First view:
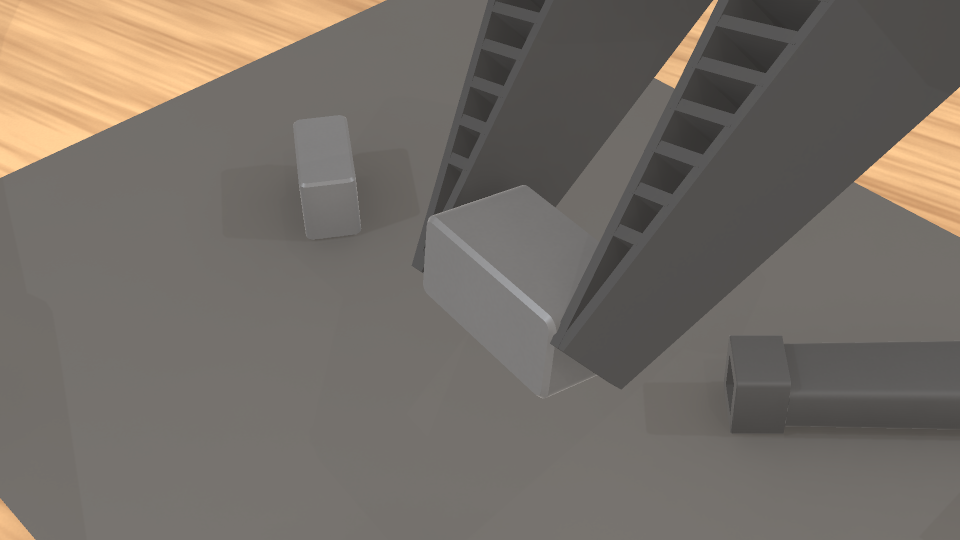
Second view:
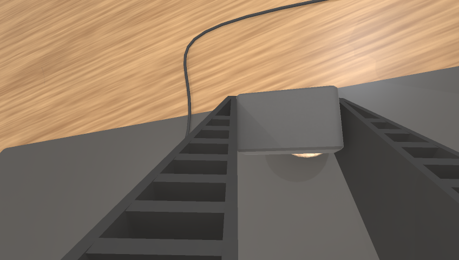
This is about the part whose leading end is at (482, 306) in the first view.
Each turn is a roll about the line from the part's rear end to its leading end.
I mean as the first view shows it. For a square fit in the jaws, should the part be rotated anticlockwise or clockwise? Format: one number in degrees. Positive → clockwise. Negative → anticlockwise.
-15
